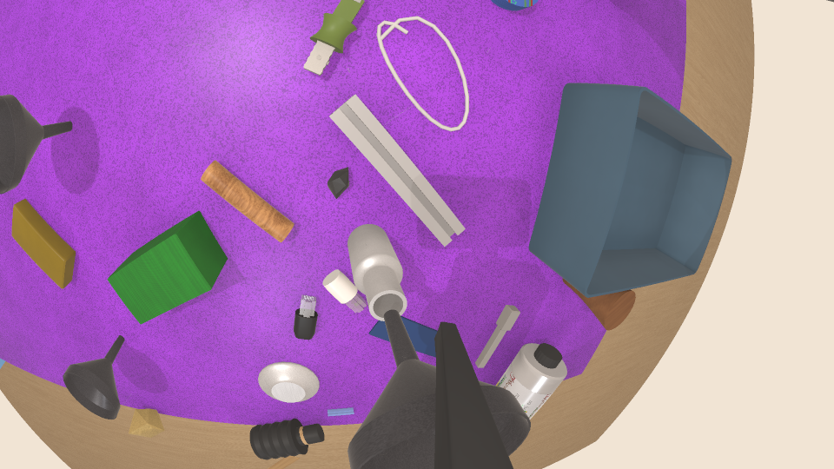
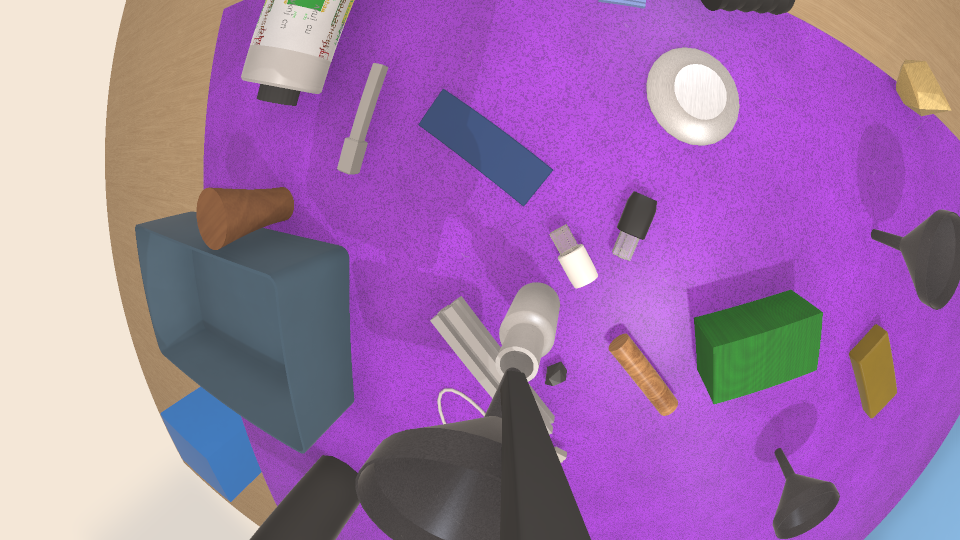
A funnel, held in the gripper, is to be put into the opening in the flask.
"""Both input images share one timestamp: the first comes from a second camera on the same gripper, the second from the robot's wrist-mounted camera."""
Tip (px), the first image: (391, 315)
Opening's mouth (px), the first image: (388, 306)
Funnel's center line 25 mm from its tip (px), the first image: (403, 350)
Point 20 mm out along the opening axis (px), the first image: (396, 331)
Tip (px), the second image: (513, 375)
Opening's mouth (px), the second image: (516, 365)
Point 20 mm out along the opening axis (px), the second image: (507, 390)
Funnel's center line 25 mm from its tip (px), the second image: (500, 409)
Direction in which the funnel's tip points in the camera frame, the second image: [0.27, -0.28, 0.92]
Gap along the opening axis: 8.2 mm
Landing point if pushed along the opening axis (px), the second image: (516, 365)
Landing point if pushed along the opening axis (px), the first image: (388, 306)
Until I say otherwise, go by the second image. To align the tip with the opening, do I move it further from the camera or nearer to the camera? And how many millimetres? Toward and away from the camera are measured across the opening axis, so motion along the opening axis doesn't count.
0.0 mm
